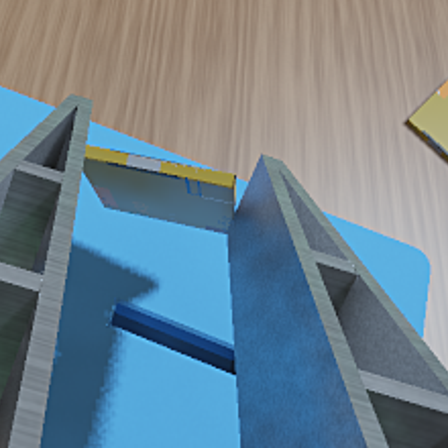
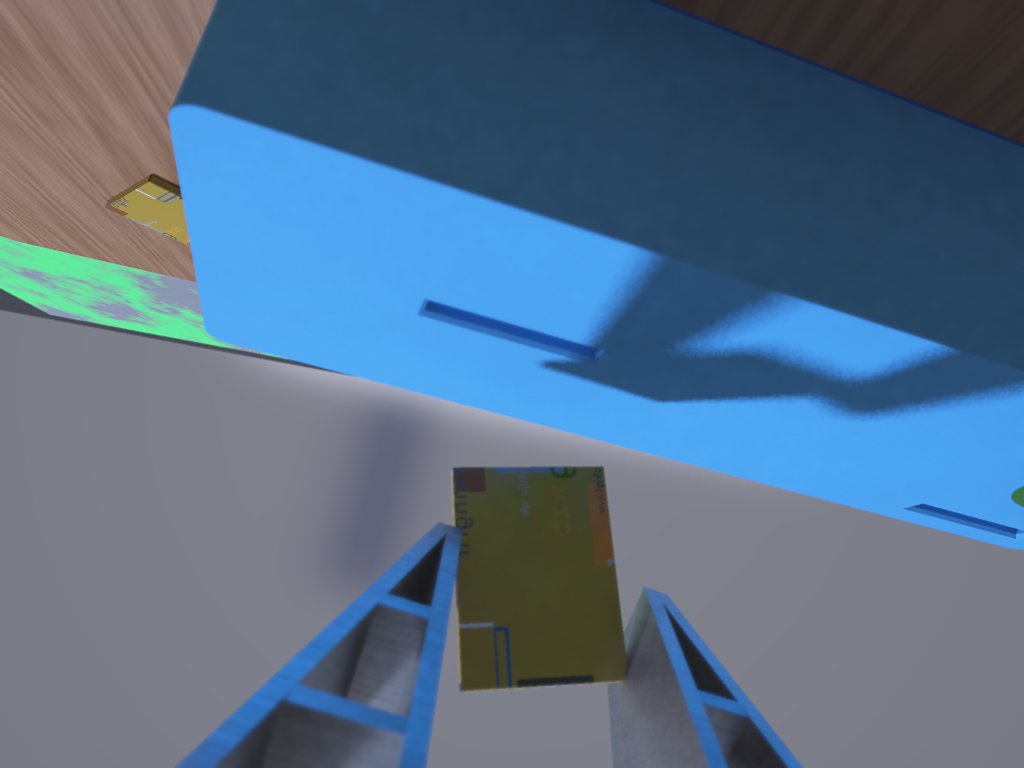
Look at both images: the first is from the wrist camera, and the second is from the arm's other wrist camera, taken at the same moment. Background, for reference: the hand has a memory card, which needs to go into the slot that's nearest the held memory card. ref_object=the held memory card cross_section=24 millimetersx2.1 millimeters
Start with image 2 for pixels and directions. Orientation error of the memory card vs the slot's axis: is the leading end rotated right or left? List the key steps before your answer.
Leading end at (528, 468)
30 mm back along its center line: (544, 671)
If it were straight, that would be at (494, 669)
The difference has a component of 48.8 px right
At about 7.06 px/mm, that's 48.8 / 7.06 = 6.9 mm
Its rear end leans asin(6.9 / 30) = 13° that way, so its leading end points left
Answer: left
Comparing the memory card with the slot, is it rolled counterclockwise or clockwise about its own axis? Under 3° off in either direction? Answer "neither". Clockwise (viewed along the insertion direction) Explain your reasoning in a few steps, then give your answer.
Across its leading end, its midline runs from (451, 469) to (601, 467)
Matched to the slot, that would run from (453, 466) to (598, 470)
So it's rolled about 6° counterclockwise
Answer: counterclockwise
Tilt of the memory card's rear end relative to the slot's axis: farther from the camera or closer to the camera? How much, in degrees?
closer, 2°
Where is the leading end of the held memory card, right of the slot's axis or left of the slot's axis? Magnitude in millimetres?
right, 5.5 mm
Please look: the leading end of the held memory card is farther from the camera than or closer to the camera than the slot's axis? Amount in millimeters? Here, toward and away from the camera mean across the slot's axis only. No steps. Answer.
farther, 18.5 mm
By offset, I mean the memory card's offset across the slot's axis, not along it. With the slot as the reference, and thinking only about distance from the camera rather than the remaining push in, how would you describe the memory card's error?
Further from the camera than the target
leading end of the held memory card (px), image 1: (169, 216)
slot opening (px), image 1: (179, 339)
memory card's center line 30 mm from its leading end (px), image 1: (154, 168)
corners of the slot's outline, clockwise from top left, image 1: (117, 302), (248, 355), (242, 378), (110, 324)
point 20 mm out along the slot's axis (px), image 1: (200, 327)
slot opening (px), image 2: (513, 333)
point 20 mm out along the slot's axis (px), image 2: (488, 467)
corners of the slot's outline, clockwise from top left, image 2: (428, 302), (603, 352), (593, 362), (422, 314)
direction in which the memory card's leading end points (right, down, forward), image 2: [-0.07, -0.91, 0.40]
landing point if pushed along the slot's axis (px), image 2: (541, 388)
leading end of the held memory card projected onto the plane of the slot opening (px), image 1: (158, 232)
